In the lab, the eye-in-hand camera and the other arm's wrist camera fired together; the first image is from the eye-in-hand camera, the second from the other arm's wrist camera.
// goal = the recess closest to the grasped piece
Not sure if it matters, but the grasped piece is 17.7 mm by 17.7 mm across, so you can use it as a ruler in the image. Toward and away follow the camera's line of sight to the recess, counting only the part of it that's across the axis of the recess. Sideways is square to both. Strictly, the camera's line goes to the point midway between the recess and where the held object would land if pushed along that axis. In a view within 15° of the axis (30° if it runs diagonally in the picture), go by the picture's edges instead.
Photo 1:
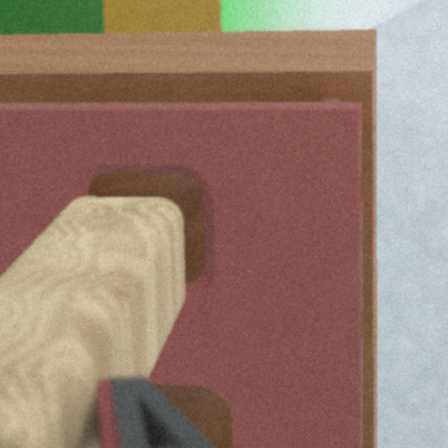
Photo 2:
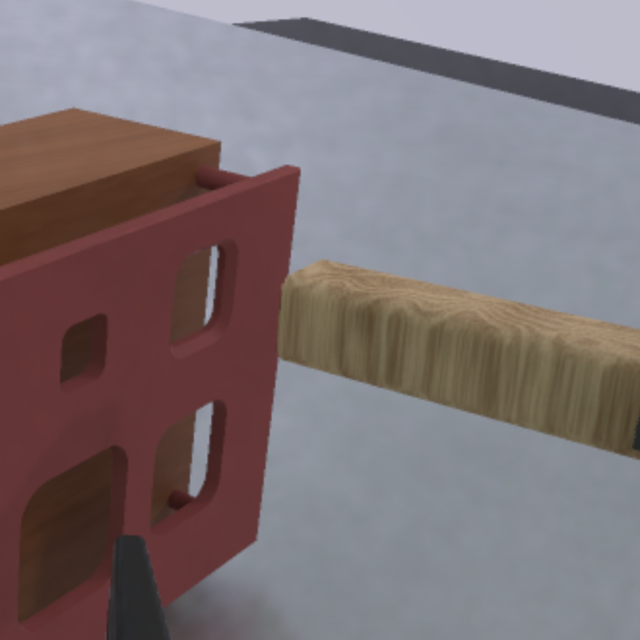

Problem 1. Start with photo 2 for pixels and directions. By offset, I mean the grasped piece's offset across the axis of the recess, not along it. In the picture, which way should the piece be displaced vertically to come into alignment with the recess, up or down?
Down
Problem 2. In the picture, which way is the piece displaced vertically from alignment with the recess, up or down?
Up
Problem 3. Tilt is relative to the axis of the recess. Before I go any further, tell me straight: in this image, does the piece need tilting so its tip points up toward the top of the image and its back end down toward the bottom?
Yes
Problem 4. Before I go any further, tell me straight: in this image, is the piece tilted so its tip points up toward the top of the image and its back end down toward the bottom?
No
